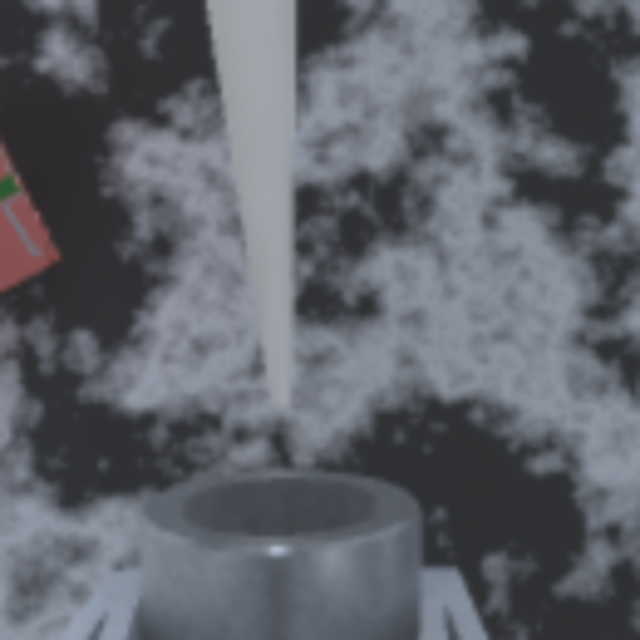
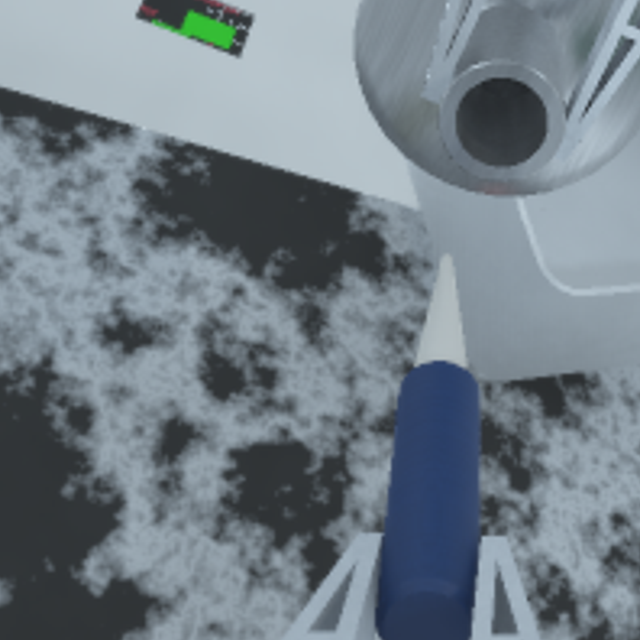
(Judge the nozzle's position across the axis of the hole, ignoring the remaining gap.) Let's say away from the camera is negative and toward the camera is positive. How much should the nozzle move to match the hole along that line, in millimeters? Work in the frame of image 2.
+25.2 mm
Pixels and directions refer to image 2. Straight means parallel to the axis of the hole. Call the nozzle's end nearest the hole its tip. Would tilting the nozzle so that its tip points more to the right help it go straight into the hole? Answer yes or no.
yes
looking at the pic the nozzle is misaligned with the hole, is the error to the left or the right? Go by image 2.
to the left
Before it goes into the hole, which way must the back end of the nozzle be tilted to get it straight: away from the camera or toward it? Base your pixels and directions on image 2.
The back end must be tilted 3.6° toward the camera.
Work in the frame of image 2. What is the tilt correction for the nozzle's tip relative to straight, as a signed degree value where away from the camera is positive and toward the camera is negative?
+3.6°
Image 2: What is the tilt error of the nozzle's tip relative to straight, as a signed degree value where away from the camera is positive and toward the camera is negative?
-3.6°
